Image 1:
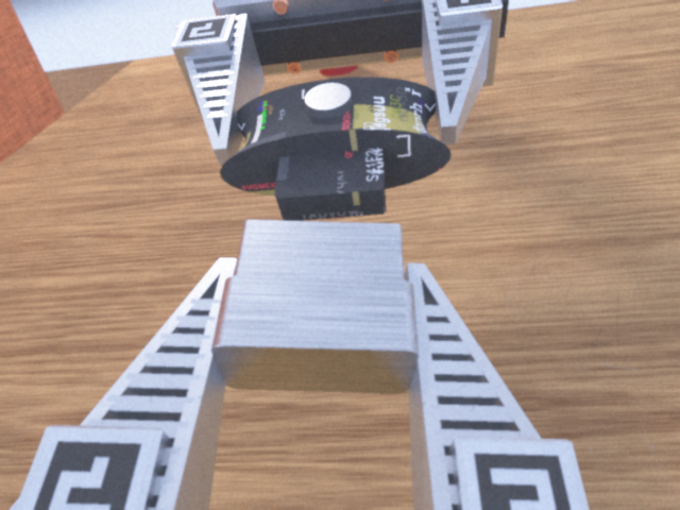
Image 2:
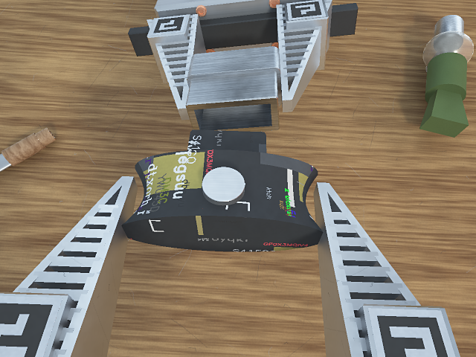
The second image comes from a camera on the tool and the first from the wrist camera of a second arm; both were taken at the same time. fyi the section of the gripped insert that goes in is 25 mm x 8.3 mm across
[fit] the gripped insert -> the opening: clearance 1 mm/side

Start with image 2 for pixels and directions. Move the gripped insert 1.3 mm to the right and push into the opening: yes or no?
No. Swing the gripped insert's rear end 2° toward the viewer, pivoting on its leading end. Turn it 8° anticlockwise, as seen from its rear end. Then make that move, and slide it straight in.
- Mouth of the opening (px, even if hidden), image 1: (323,244)
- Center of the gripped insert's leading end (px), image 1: (331,206)
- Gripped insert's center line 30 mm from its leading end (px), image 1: (334,127)
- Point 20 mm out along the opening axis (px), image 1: (326,179)
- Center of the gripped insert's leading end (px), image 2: (228,138)
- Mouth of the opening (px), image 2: (233,118)
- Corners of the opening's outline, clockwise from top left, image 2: (193,109), (270,103), (272,126), (200,131)
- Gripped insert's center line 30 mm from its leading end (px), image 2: (223,214)
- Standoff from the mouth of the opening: 10.9 mm
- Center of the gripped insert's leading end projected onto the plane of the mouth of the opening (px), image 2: (230,117)
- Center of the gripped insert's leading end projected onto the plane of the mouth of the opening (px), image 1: (329,243)
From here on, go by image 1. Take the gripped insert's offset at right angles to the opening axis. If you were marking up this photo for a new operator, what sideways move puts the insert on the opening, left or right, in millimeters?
Left, 1.3 mm
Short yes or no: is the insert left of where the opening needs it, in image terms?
No
